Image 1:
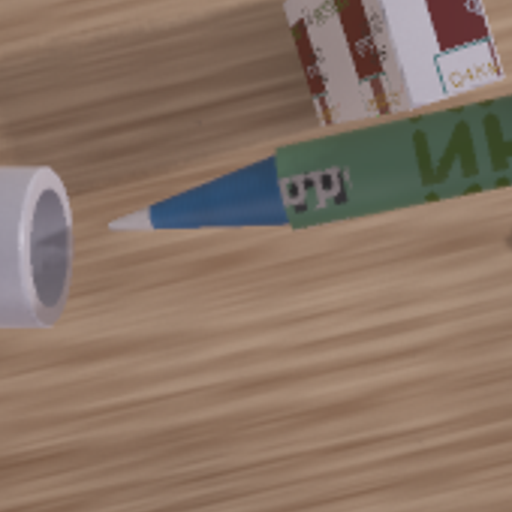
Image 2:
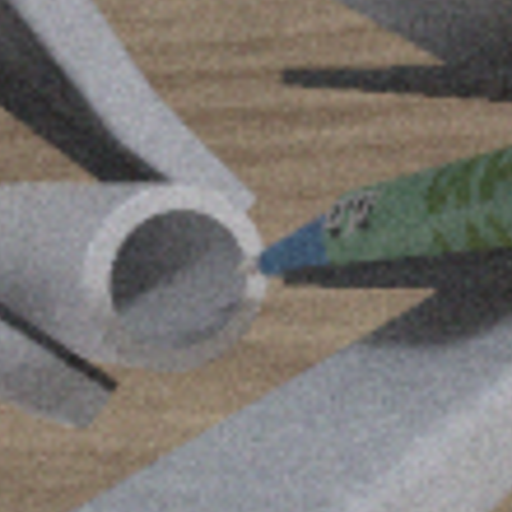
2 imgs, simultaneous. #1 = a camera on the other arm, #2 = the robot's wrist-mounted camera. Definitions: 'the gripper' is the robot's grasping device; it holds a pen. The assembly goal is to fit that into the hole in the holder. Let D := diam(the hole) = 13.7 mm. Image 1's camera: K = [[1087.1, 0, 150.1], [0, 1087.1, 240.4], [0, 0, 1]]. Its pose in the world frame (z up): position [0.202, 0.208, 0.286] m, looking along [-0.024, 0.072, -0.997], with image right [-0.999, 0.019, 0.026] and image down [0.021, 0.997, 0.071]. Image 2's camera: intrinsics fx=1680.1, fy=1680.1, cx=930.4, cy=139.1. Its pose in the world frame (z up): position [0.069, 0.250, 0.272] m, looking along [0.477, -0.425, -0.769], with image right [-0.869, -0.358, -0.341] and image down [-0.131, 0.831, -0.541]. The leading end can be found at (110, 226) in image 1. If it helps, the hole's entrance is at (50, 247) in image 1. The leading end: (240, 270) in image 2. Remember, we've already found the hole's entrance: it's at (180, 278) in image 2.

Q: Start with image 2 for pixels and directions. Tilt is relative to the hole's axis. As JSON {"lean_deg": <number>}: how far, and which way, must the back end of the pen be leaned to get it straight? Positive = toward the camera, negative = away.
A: {"lean_deg": 4}
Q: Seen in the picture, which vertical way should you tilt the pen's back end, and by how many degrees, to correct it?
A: Down, 11°
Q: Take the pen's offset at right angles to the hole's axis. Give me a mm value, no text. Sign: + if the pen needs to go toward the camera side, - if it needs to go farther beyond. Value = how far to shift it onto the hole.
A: 2.6
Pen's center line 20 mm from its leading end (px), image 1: (281, 189)
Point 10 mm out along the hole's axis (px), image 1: (135, 248)
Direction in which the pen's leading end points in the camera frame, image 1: [-0.95, 0.20, 0.26]
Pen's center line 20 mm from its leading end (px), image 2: (365, 239)
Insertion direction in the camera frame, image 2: [-0.75, 0.01, 0.66]
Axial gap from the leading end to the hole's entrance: 6.6 mm
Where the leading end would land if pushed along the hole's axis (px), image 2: (207, 267)
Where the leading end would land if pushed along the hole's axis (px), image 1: (54, 226)
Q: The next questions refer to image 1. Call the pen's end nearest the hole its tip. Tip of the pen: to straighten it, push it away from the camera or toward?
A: Toward
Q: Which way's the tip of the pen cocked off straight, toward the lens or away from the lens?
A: Away
